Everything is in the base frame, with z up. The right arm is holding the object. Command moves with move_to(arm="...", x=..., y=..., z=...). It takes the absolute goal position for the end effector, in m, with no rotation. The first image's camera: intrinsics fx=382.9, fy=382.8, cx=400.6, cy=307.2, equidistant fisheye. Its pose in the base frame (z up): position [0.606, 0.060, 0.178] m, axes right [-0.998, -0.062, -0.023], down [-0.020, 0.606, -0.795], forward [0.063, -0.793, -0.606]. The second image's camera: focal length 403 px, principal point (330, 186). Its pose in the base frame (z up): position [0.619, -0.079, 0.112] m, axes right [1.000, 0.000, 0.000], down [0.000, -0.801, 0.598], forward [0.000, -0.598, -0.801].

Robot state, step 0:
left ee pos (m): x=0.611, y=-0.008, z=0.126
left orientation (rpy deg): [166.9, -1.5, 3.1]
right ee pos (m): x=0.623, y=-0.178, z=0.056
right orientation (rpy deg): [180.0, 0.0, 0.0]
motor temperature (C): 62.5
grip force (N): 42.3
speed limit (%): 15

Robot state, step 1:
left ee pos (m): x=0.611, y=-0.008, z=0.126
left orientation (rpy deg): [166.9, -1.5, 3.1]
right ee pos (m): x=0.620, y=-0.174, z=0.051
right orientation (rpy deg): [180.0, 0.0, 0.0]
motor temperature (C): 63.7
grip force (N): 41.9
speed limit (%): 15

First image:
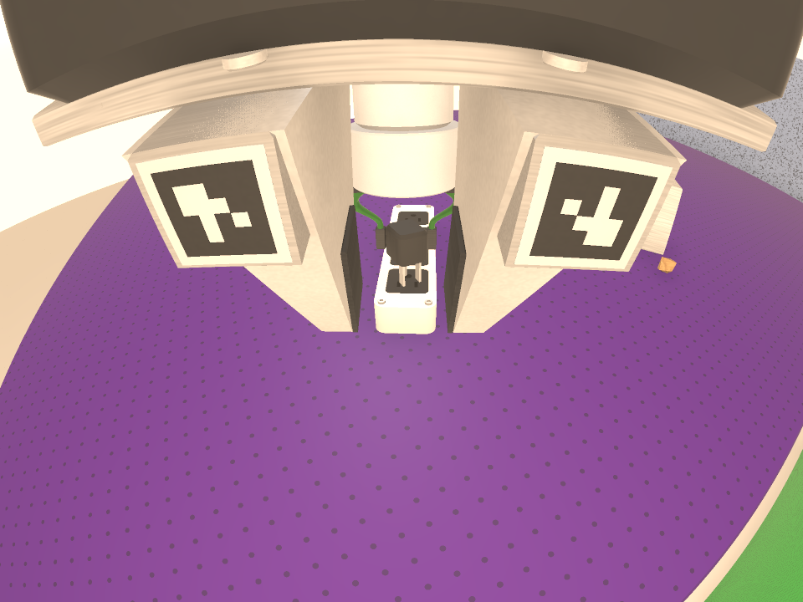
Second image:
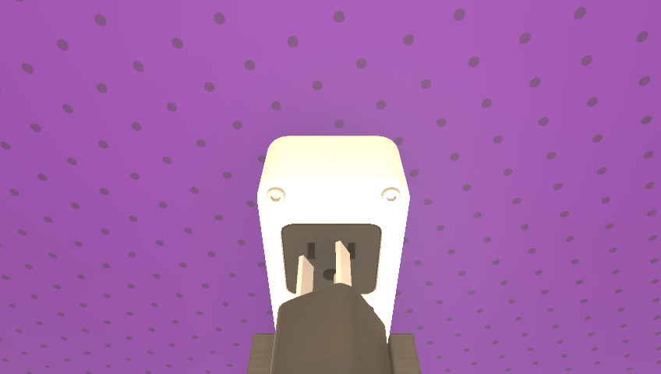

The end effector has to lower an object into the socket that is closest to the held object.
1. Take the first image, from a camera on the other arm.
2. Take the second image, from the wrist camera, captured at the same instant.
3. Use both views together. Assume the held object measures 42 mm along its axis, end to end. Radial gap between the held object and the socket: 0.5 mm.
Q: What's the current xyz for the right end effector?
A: x=0.620, y=-0.174, z=0.051

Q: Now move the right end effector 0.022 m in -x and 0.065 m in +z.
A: move_to(arm="right", x=0.598, y=-0.174, z=0.116)

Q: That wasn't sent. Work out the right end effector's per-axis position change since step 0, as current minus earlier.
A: x=-0.003, y=0.004, z=-0.005

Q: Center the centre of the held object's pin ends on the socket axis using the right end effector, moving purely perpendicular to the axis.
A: move_to(arm="right", x=0.620, y=-0.176, z=0.051)
